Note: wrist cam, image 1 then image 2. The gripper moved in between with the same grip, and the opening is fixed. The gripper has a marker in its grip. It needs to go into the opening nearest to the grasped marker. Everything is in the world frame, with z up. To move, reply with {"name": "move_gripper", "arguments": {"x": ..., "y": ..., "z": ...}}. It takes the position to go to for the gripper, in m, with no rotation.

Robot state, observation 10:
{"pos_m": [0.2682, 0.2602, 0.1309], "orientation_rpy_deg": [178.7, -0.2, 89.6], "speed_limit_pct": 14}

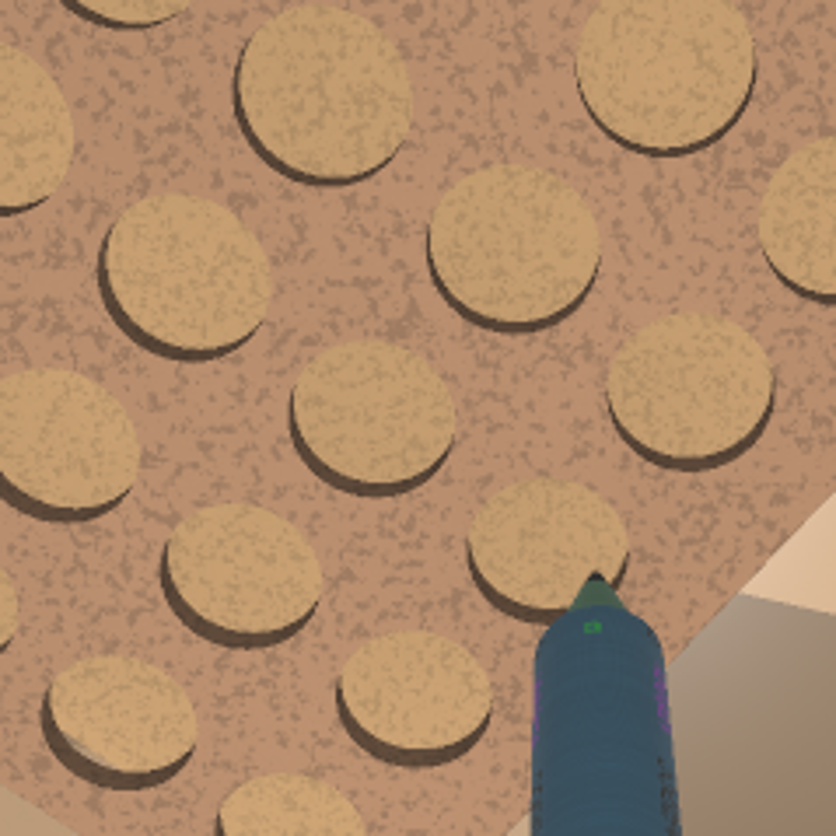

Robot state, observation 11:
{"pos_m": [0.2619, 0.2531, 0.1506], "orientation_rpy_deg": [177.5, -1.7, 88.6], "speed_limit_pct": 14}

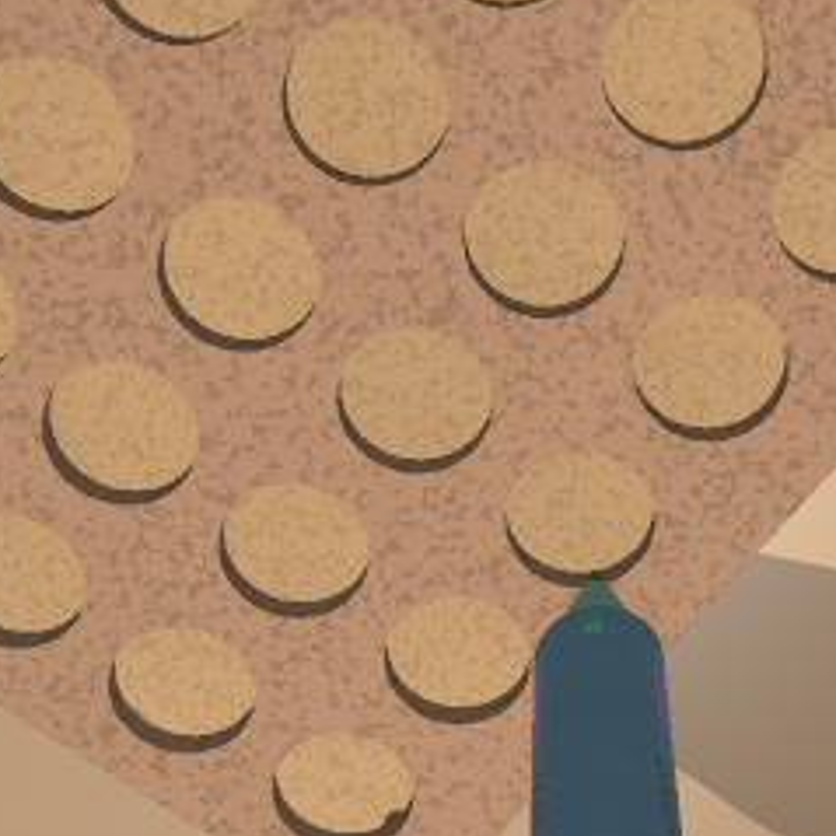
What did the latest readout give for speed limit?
14%
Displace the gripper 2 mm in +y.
{"name": "move_gripper", "arguments": {"x": 0.2619, "y": 0.2551, "z": 0.1506}}
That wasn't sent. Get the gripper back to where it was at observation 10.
{"name": "move_gripper", "arguments": {"x": 0.2682, "y": 0.2602, "z": 0.1309}}
